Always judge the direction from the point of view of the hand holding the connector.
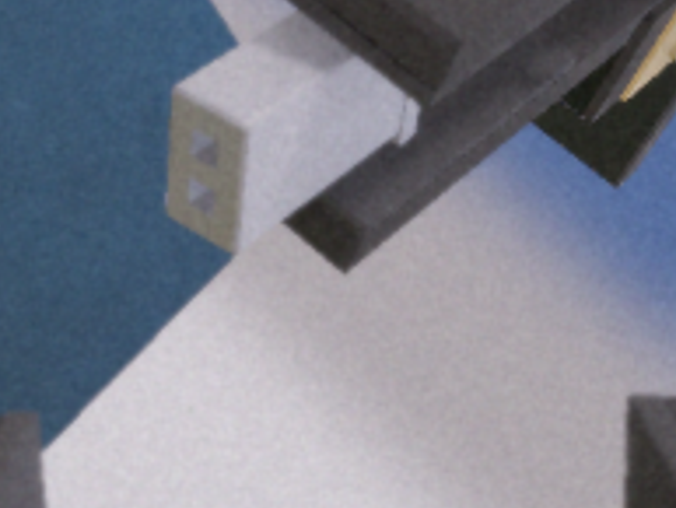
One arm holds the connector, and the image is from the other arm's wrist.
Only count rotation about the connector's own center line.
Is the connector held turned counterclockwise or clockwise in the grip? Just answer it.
Clockwise
